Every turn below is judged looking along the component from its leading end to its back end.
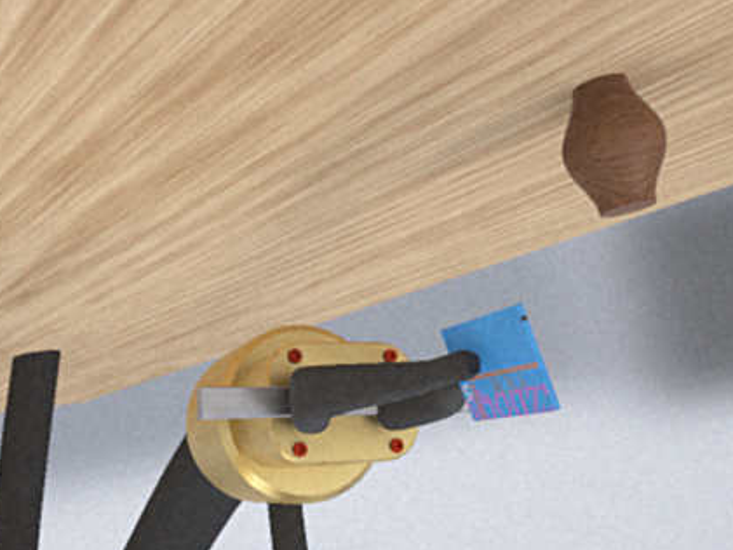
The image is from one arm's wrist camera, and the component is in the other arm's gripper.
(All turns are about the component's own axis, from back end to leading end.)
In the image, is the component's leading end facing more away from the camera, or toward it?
toward
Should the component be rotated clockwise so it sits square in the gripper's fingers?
yes
